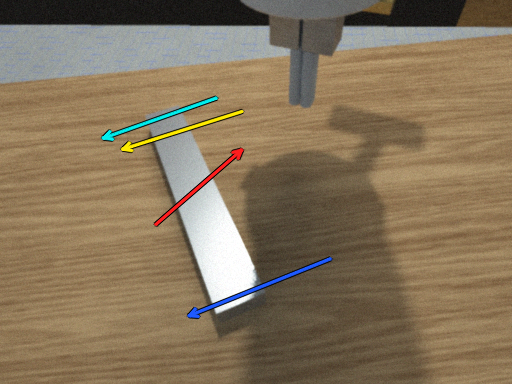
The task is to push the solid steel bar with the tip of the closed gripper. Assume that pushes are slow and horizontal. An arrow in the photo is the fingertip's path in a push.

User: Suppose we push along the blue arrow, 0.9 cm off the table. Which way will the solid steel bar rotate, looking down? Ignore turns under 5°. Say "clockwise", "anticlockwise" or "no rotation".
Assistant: clockwise
